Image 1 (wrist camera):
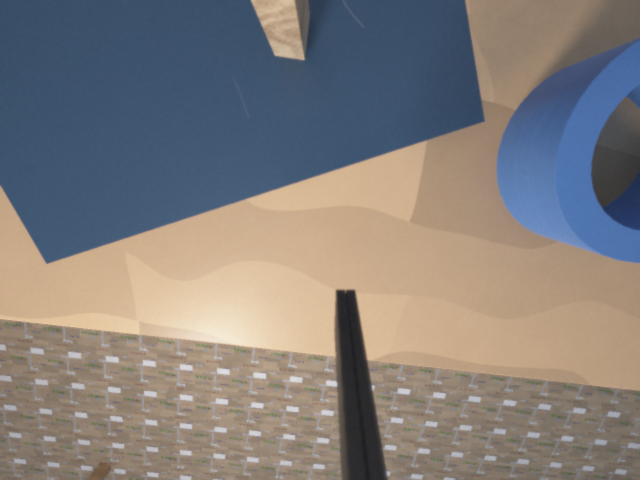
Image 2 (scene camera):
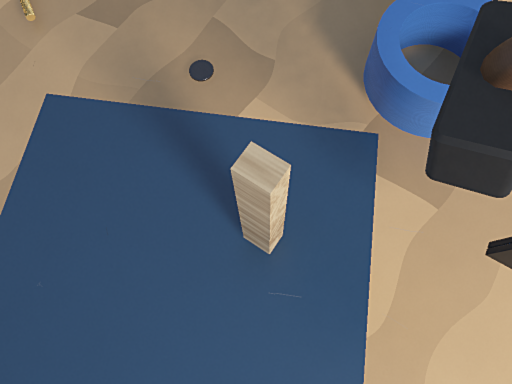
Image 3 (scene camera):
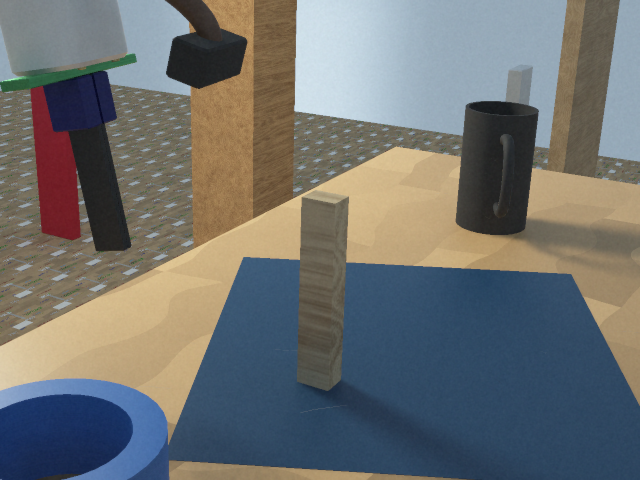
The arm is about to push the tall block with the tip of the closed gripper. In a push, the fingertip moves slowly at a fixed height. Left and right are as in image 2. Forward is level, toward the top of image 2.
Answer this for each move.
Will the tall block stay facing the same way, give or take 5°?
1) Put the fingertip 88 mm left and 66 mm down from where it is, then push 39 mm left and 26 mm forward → No
